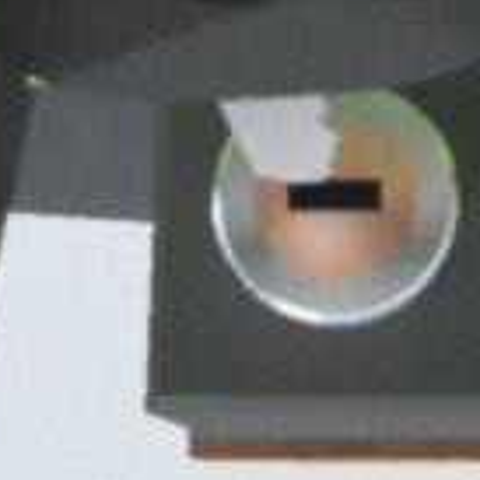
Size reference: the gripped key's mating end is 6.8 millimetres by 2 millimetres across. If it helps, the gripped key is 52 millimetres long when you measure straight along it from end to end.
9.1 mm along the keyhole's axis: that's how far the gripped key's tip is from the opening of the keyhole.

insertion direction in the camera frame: [0.05, 0.34, 0.94]
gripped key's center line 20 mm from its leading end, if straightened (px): (286, 106)
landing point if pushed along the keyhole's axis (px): (313, 189)
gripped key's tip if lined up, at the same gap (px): (329, 173)
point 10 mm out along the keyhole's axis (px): (328, 171)
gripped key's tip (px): (306, 167)
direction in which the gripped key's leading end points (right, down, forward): [0.06, 0.35, 0.93]
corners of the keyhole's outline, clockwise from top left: (288, 178), (382, 178), (382, 212), (287, 212)

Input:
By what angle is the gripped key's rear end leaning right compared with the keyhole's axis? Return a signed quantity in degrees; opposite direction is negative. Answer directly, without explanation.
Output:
-1
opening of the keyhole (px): (334, 195)

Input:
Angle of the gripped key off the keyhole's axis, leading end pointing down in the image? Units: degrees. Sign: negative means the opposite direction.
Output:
1
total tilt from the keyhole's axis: 1 degree
